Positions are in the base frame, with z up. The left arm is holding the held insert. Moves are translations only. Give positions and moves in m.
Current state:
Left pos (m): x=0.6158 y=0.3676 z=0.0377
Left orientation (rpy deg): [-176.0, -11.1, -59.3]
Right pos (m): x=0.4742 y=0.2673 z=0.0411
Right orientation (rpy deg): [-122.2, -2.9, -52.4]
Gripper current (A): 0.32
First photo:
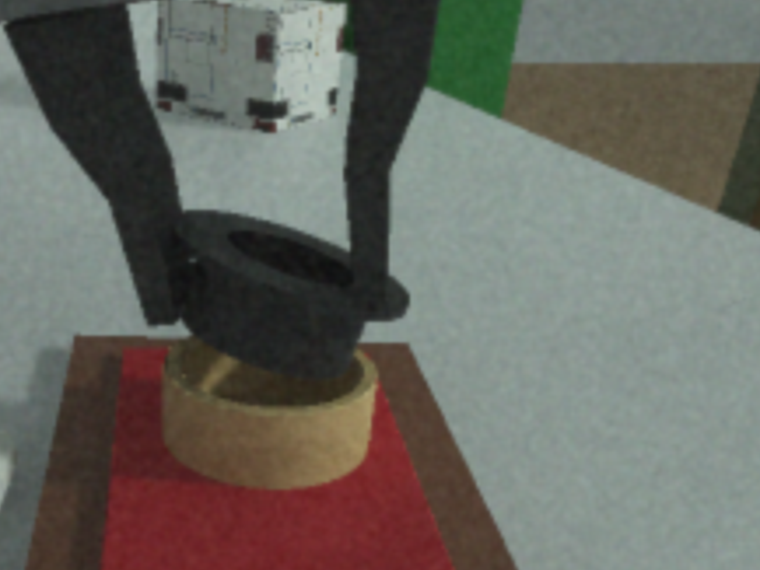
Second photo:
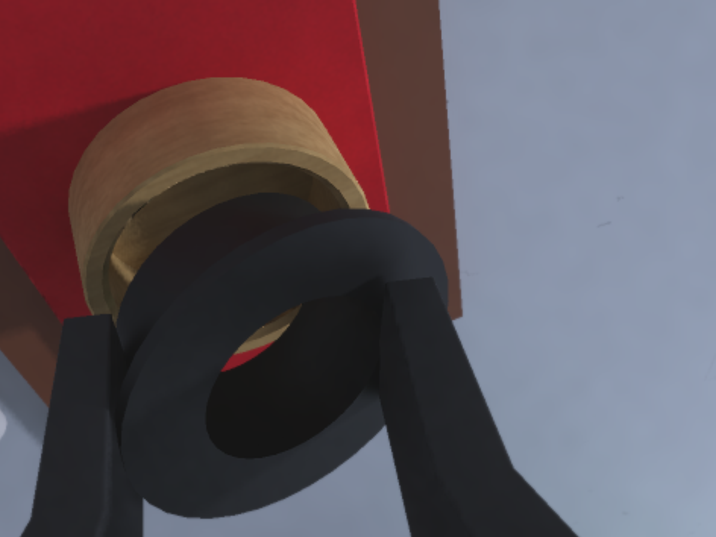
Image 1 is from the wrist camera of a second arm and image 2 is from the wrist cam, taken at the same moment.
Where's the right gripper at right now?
x=0.4742 y=0.2673 z=0.0411
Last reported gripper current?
0.32 A
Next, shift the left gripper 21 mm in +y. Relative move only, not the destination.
x=0.0000 y=0.0210 z=0.0000
